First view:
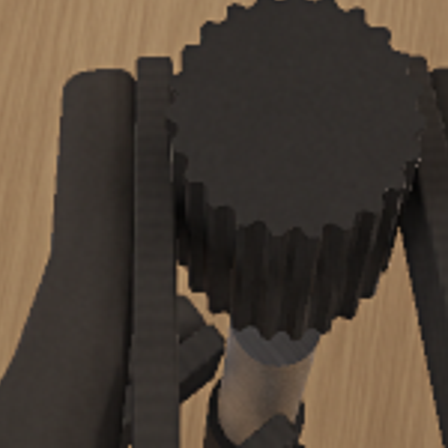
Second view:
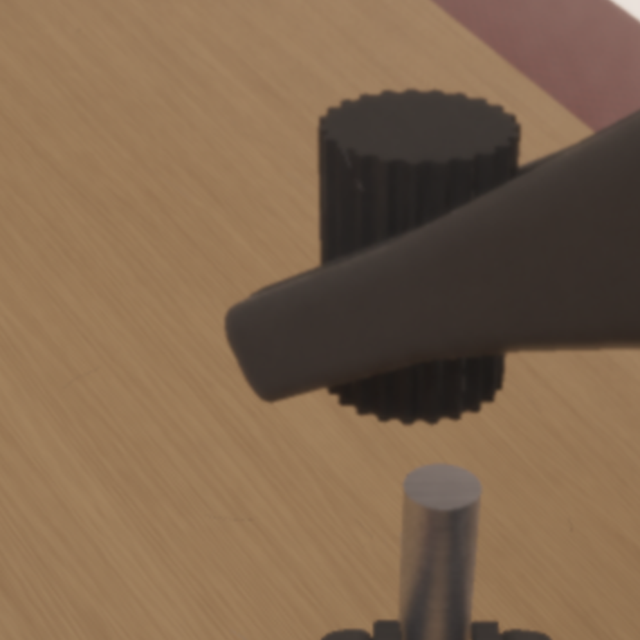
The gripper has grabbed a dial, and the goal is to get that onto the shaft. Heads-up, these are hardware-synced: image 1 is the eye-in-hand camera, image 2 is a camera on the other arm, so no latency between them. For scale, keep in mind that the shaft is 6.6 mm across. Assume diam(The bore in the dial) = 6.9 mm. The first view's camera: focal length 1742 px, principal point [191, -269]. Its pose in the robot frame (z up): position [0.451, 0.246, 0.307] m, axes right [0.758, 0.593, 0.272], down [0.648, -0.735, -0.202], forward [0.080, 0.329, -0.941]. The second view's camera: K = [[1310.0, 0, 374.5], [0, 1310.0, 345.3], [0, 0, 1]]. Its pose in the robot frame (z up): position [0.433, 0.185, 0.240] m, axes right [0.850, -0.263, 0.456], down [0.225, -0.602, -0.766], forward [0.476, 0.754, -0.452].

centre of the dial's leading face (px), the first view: [282, 228]
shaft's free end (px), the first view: [277, 319]
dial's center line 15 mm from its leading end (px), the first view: [291, 149]
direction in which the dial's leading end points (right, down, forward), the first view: [0.01, 0.55, 0.83]
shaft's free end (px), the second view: [442, 486]
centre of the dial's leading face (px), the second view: [412, 374]
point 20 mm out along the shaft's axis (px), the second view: [454, 271]
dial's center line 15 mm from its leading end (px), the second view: [417, 206]
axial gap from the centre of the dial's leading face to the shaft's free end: 9.7 mm
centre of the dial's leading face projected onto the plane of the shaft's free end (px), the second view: [408, 472]
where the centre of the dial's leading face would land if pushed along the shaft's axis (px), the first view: [273, 271]
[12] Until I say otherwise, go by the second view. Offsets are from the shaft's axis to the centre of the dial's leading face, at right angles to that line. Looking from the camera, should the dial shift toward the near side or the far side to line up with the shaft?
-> Near side
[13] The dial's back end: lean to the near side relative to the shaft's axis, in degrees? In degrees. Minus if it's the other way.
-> 1
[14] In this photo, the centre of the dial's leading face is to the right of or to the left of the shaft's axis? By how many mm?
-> 2.9 mm left
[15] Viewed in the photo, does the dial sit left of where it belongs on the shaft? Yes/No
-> Yes
